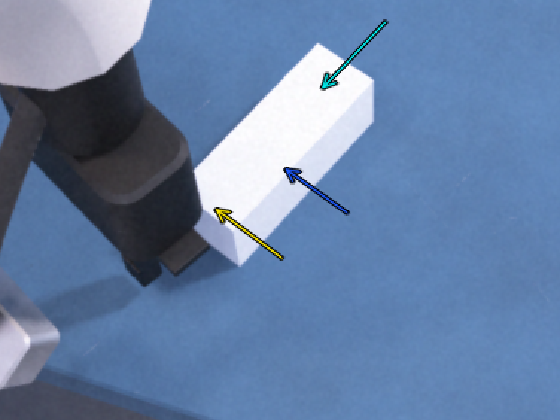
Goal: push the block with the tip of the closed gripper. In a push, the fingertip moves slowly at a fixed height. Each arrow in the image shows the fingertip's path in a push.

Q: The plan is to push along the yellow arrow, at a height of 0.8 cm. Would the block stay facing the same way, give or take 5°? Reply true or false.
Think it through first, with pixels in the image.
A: The push goes from (281, 257) to (216, 209).
In the image, it goes mostly left.
The center of mass is at (279, 153). Projected to the push's height, it's at (281, 165).
The push's line passes below the center of mass.
Pushing left, below the center of mass, turns it clockwise.
Answer: false
